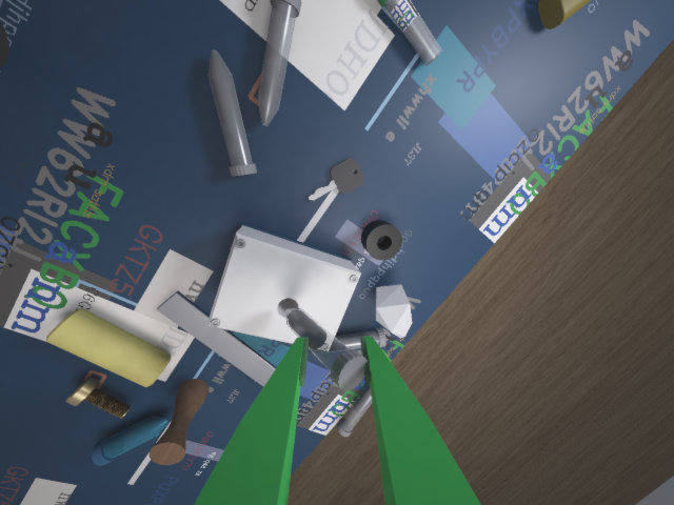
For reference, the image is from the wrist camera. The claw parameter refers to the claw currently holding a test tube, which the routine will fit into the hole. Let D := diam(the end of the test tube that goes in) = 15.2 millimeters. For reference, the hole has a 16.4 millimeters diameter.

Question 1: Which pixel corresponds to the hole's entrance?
[287, 308]
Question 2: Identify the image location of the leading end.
[288, 310]
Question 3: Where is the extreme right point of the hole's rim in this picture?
[298, 307]
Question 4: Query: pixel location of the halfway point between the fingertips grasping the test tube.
[334, 340]
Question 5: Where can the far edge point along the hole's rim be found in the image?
[288, 317]
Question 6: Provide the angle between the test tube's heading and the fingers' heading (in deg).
35
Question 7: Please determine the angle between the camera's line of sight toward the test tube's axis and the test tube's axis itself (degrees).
36
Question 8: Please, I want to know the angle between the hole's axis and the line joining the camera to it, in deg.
27
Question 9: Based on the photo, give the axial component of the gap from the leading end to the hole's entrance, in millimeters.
11
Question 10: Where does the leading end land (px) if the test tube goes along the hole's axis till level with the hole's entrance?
[287, 303]
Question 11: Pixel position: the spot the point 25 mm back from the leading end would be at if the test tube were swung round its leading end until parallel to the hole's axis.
[289, 328]
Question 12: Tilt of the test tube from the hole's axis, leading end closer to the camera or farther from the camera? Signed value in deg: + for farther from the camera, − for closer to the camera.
-1
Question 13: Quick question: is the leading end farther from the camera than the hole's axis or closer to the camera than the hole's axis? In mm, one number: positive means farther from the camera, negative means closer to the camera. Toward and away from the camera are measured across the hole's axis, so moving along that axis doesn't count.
-4
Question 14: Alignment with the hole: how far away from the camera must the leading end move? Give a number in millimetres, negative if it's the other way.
4
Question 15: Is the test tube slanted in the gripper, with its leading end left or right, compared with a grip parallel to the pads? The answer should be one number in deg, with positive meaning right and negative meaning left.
-34
